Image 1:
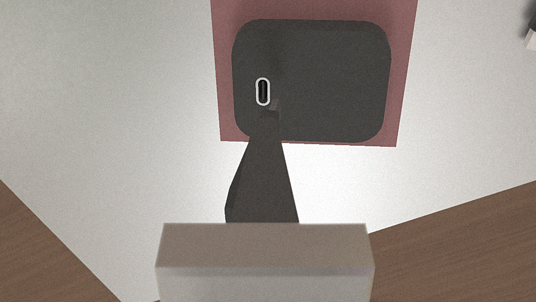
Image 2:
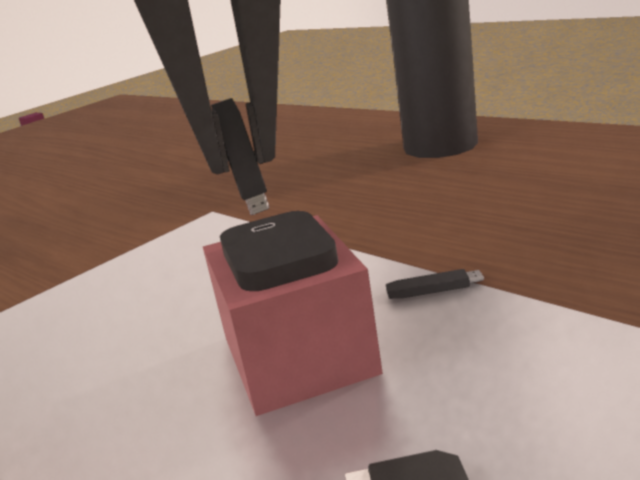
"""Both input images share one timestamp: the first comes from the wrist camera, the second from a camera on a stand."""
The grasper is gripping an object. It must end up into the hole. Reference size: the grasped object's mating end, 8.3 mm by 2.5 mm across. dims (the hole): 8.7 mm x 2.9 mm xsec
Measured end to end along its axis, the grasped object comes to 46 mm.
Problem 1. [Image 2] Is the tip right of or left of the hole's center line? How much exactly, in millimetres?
0.1 mm right
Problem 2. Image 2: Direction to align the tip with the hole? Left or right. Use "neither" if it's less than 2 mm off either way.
neither
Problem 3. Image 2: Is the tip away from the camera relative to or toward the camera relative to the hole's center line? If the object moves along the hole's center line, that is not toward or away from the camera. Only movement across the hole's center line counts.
toward
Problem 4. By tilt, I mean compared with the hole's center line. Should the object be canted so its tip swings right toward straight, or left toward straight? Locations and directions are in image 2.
Left
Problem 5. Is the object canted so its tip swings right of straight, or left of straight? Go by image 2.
Right
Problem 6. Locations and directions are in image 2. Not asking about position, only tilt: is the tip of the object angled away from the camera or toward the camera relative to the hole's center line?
toward
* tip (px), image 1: (276, 109)
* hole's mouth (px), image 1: (262, 91)
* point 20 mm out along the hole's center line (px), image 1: (257, 126)
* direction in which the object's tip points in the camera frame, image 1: [0.24, -0.65, 0.72]
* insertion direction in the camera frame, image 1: [0.08, -0.58, 0.81]
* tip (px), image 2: (260, 211)
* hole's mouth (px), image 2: (263, 227)
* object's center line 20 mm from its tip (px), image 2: (243, 165)
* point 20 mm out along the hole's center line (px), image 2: (254, 182)
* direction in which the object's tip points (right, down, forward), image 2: [0.30, 0.91, 0.28]
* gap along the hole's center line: 9.0 mm
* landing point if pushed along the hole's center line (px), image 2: (264, 231)
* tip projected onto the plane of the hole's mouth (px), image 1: (278, 94)
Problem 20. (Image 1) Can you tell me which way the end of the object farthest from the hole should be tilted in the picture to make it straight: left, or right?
Right
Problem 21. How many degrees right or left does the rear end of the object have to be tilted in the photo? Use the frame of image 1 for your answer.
9° right.
